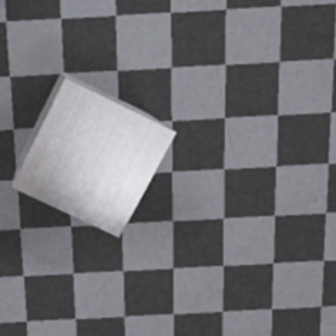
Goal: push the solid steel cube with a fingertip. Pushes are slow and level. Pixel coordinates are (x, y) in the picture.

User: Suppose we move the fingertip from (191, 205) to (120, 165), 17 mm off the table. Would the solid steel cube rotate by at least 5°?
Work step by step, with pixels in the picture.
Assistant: In the picture, it goes mostly left.
The center of mass is at (87, 146).
The push's line passes through the center of mass.
Pushing left, through the center of mass, slides it with almost no turn.
Answer: No
